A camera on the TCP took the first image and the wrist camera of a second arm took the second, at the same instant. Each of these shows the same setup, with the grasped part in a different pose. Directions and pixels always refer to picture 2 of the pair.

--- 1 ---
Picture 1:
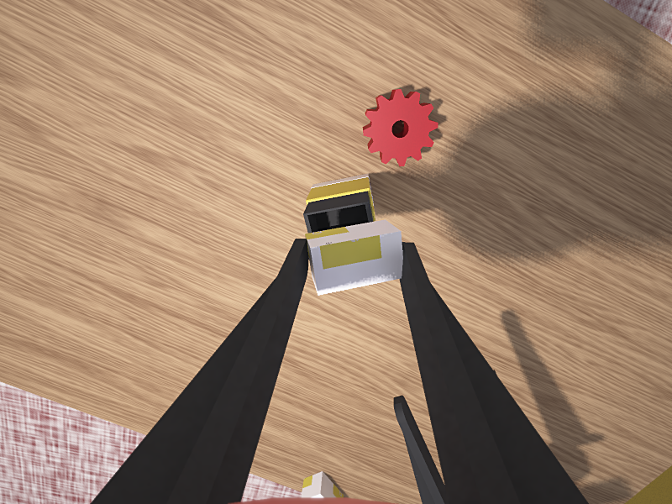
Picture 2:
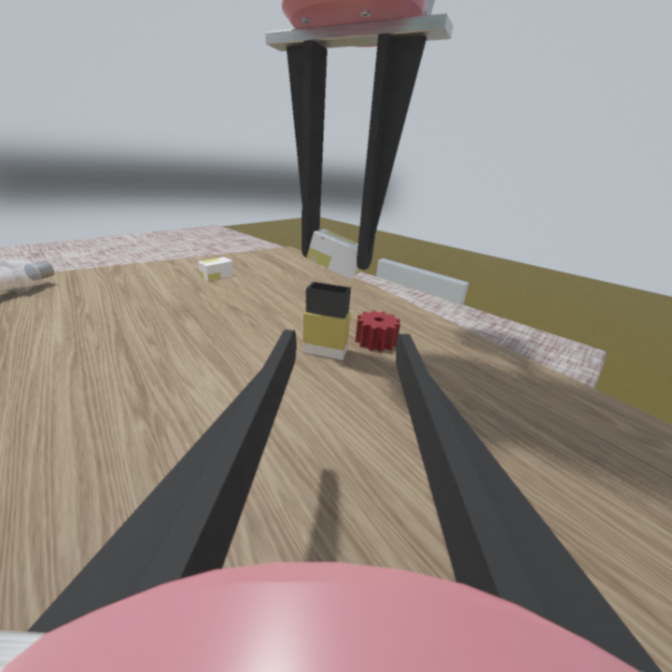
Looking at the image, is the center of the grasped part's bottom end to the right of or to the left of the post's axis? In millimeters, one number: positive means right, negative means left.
2
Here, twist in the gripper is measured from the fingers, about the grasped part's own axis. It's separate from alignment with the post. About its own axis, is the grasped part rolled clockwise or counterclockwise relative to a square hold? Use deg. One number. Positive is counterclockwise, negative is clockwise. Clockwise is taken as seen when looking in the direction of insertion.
9
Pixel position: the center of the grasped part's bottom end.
(333, 266)

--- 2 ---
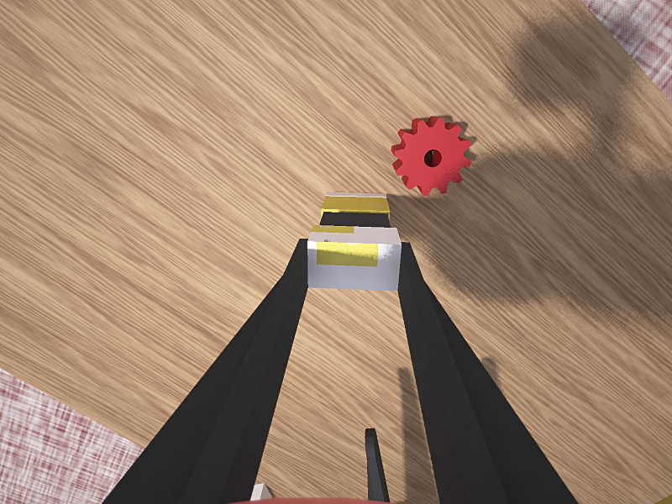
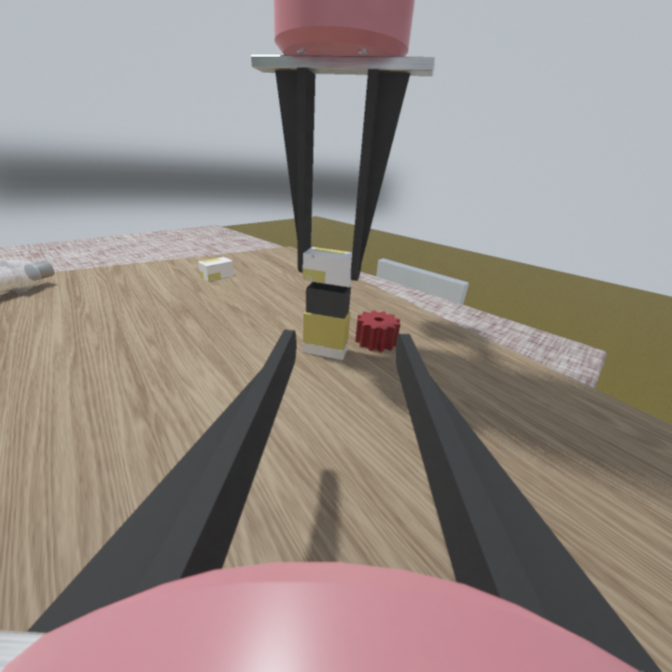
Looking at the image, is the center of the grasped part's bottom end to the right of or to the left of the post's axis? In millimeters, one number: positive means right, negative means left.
0
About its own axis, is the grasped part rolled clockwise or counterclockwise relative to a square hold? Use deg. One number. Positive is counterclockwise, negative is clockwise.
0
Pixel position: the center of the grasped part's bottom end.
(329, 279)

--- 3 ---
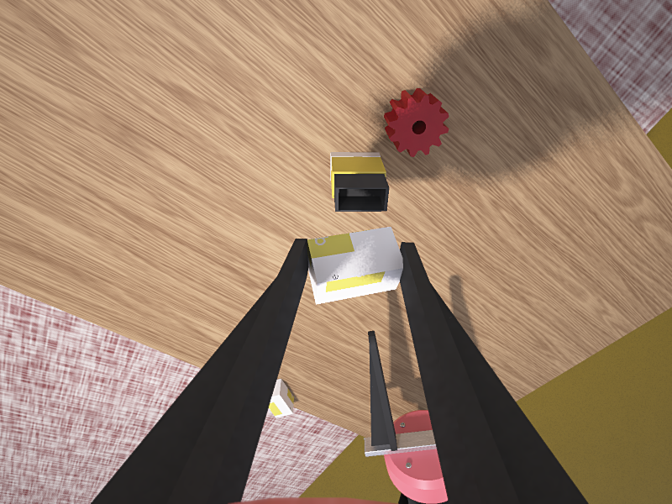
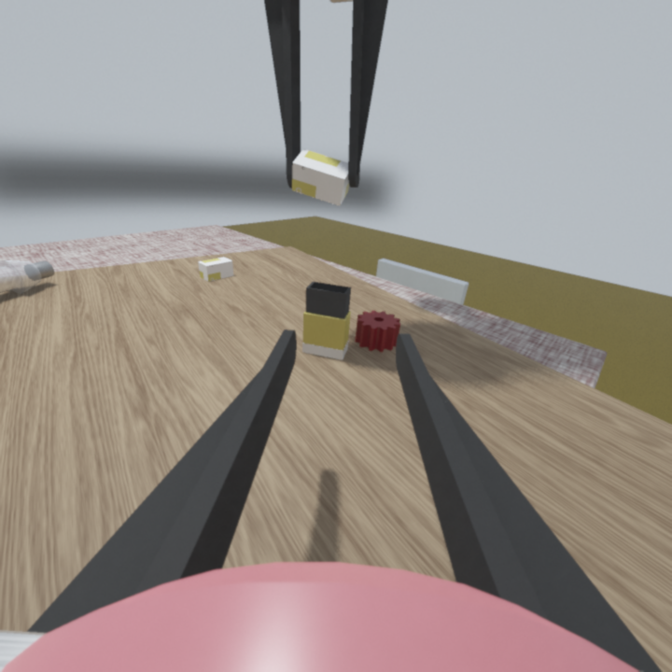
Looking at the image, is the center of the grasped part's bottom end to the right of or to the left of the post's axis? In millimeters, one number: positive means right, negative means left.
-10
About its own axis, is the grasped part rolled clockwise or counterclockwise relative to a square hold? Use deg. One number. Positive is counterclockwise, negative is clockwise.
-6
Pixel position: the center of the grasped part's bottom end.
(320, 191)
